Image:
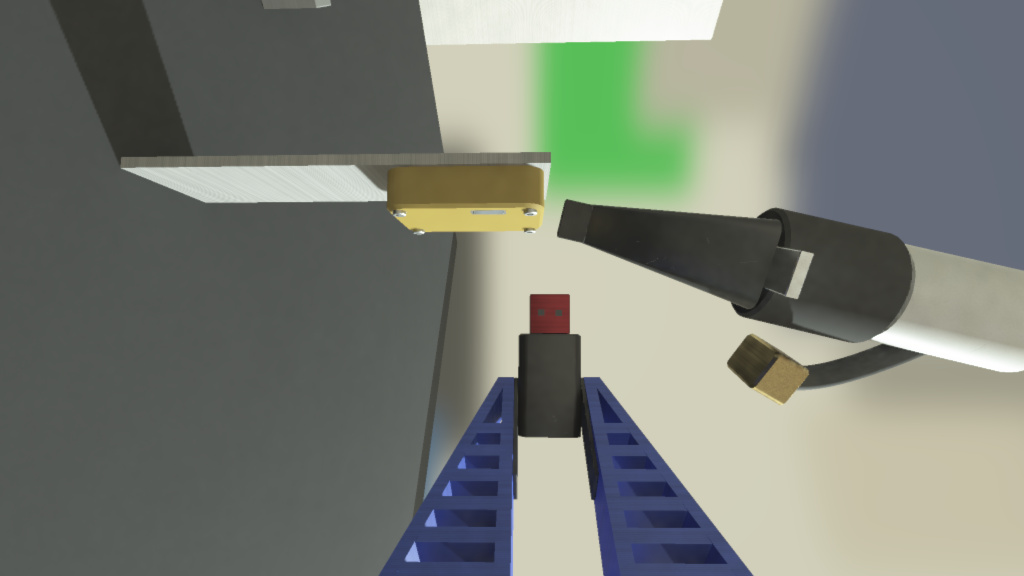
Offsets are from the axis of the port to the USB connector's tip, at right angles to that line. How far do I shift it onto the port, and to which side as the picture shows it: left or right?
21.0 mm to the left
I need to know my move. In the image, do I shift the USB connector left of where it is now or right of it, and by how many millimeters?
Left of it, 21.0 mm
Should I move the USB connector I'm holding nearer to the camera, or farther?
I should move it farther.
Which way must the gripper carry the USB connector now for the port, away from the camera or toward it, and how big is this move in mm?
Away from the camera, 37.0 mm.
